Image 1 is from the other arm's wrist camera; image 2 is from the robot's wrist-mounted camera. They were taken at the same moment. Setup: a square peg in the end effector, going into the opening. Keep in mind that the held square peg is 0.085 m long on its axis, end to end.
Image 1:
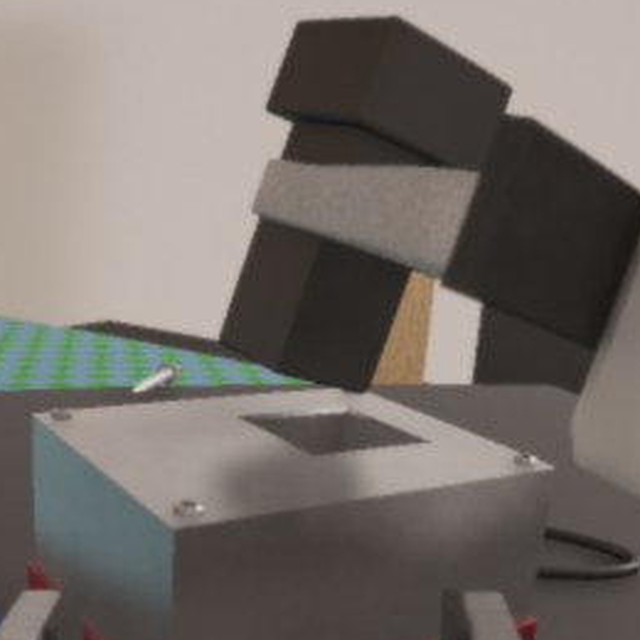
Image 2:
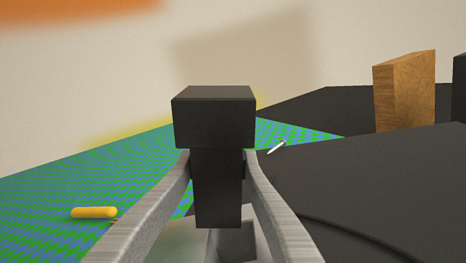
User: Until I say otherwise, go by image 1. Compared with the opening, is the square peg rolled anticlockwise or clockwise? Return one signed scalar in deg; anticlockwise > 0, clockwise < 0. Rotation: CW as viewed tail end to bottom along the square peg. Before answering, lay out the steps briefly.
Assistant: Across its bottom, its midline runs from (247, 358) to (330, 379)
Matched to the opening, that would run from (247, 358) to (330, 379)
So it's rolled about 0°
So: 0

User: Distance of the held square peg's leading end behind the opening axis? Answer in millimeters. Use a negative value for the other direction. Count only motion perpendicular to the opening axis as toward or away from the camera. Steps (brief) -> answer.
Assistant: Image 1: bottom at (290, 369), opening at (332, 428)
Image 2: bottom at (219, 213), opening at (229, 241)
Let g be the gap along the axis, d the offset away from image 1's camera, and s the offset to the right in image 1
s ≈ -11.4 mm
In image 1 it looks 13.7 mm out along the axis: 0.97 g + 0.26 d + 0.01 s = 13.7
In image 2 it looks -0.5 mm across the axis (right is positive): 0.77 d + 0.64 s = -0.5
Solving: g = 11.9 mm, d = 8.8 mm
So: 8.8

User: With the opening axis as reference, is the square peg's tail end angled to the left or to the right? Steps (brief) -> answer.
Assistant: Bottom at (290, 369)
50 mm back along its center line: (358, 177)
If it were straight, that would be at (307, 165)
The difference has a component of 51.4 px to the right
At about 4.2 px/mm, that's 51.4 / 4.2 = 12.2 mm
Its tail end leans asin(12.2 / 50) = 14° that way, so its bottom points to the left
So: right

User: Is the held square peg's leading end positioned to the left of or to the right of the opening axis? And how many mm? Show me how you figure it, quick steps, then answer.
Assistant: Bottom at (290, 369), opening at (332, 428)
Gap along the axis ≈ 11.9 mm
Pushed straight in, it lands at (286, 415)
Its miss has a component of 46.5 px to the left
Scale that way ≈ 4.08 px/mm
Offset = 46.5 / 4.08 = 11.4 mm
So: left, 11.4 mm

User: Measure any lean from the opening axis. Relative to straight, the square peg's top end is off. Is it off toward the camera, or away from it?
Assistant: away

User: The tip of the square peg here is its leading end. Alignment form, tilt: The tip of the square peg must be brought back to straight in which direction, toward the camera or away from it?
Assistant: The tip must be brought back 5° away from the camera.

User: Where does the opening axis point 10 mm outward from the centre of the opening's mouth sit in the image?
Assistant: (336, 388)

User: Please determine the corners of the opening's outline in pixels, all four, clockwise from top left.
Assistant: (241, 416), (346, 407), (425, 441), (315, 454)

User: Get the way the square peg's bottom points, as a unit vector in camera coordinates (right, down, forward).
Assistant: [-0.33, 0.91, 0.26]

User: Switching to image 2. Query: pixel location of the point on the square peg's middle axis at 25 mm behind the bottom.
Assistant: (219, 183)

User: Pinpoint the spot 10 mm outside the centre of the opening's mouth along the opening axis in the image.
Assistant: (225, 229)

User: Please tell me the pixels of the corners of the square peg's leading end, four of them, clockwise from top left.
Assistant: (203, 201), (238, 201), (239, 228), (198, 228)

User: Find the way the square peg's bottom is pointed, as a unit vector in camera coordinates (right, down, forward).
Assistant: [0.00, 0.93, 0.36]

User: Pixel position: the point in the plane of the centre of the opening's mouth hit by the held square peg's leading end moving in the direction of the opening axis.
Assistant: (224, 227)

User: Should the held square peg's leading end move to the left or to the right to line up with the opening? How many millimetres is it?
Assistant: right, 0.5 mm
